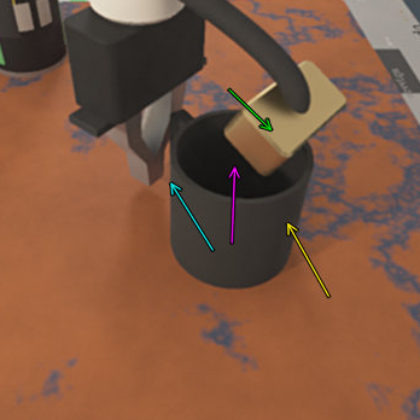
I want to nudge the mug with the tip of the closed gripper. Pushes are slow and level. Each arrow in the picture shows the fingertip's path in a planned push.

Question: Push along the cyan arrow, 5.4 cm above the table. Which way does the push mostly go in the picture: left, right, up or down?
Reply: up

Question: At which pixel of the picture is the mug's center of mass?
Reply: (229, 201)

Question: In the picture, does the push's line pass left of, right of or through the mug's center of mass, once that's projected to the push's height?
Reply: Left of it

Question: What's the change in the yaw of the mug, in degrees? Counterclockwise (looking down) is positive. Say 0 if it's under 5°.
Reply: -46
